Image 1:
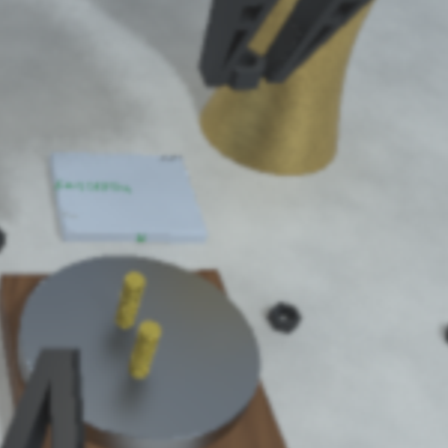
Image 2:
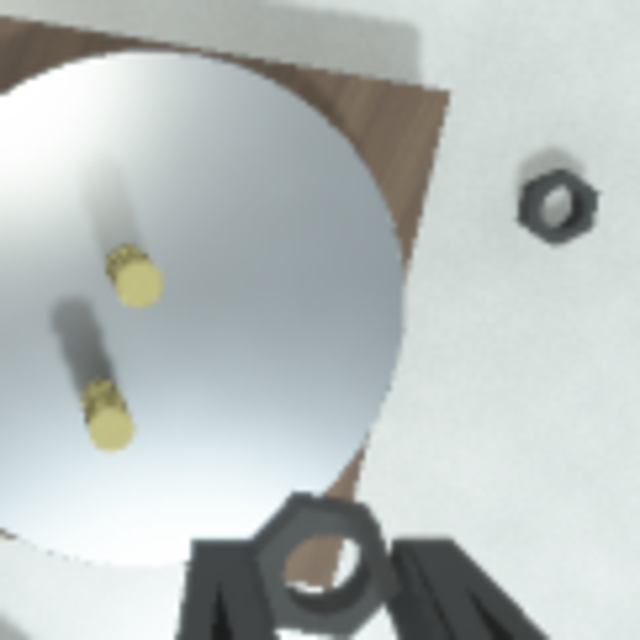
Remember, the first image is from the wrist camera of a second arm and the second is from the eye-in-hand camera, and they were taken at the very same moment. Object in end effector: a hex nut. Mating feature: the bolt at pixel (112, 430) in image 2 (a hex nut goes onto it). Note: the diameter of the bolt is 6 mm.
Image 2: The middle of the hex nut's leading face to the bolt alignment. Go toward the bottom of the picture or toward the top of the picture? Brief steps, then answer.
Leading end at [315, 554], bolt at [112, 430]
Gap along the axis ≈ 73.4 mm
Pushed straight on, it lands at [189, 365]
Its miss has a component of 65.6 px toward the top of the picture
Scale that way ≈ 7.7 px/mm
Offset = 65.6 / 7.7 = 8.5 mm
=> Down
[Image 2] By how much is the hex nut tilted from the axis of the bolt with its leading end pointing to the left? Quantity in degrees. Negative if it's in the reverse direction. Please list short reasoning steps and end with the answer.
Leading end at [315, 554]
10 mm back along its center line: [337, 598]
If it were straight, that would be at [346, 599]
The difference has a component of 9.0 px to the left
At about 14.13 px/mm, that's 9.0 / 14.13 = 0.6 mm
Its rear end leans asin(0.6 / 10) = 3° that way, so its leading end points to the right
=> -3
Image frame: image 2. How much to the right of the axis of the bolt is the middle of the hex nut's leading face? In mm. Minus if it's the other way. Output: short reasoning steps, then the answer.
Leading end at [315, 554], bolt at [112, 430]
Gap along the axis ≈ 73.4 mm
Pushed straight on, it lands at [189, 365]
Its miss has a component of 74.8 px to the right
Scale that way ≈ 7.9 px/mm
Offset = 74.8 / 7.9 = 9.5 mm
=> +9.5
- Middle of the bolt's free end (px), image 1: [150, 328]
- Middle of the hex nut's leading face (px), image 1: [238, 79]
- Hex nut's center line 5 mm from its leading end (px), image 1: [243, 60]
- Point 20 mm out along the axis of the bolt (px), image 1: [165, 276]
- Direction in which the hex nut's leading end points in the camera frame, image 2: [0.08, -0.24, 0.97]
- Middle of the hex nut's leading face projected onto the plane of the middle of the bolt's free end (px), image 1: [169, 301]
